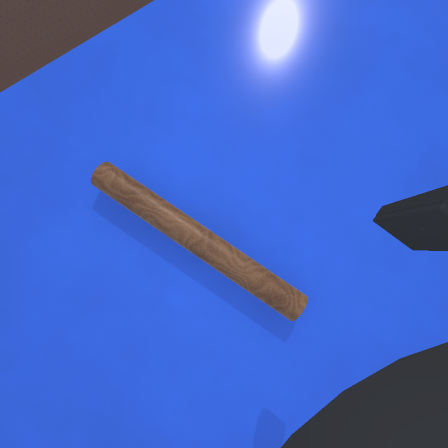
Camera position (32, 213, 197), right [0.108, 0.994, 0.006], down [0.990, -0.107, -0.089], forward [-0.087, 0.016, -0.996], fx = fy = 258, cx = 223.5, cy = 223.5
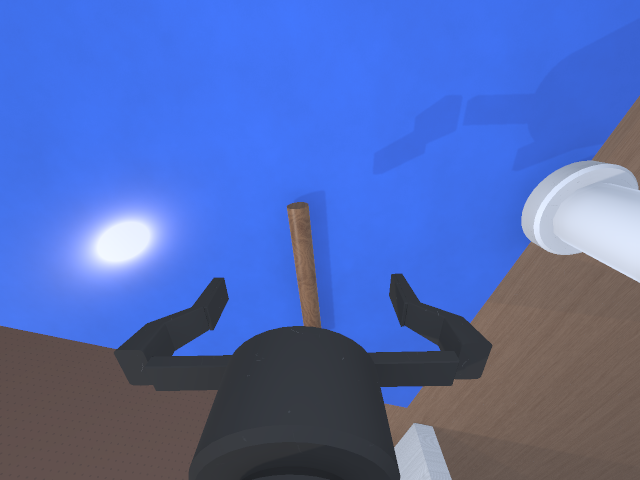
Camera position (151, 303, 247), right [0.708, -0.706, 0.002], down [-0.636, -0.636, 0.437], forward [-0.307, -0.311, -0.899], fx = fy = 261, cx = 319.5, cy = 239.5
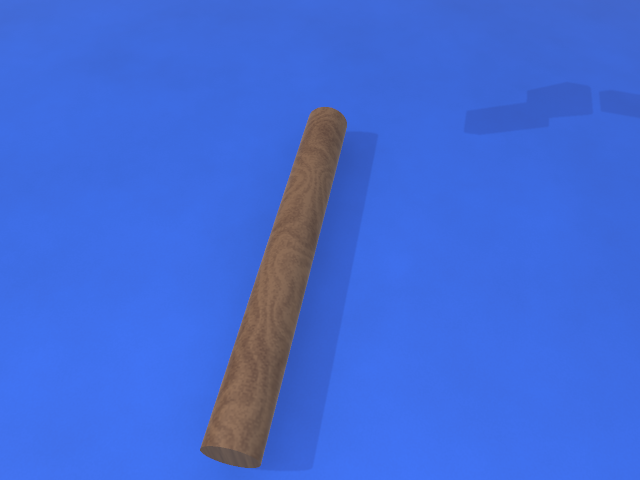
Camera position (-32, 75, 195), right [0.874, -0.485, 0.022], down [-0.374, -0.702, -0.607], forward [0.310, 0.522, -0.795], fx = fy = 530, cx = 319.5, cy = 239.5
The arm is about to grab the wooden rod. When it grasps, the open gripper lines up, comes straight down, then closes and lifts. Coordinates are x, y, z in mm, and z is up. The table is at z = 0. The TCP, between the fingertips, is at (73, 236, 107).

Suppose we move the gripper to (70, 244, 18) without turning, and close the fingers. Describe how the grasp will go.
It slips out of the fingers as they lift.

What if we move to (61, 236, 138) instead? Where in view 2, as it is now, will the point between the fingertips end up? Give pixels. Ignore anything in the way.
(291, 332)

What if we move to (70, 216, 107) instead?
(324, 306)
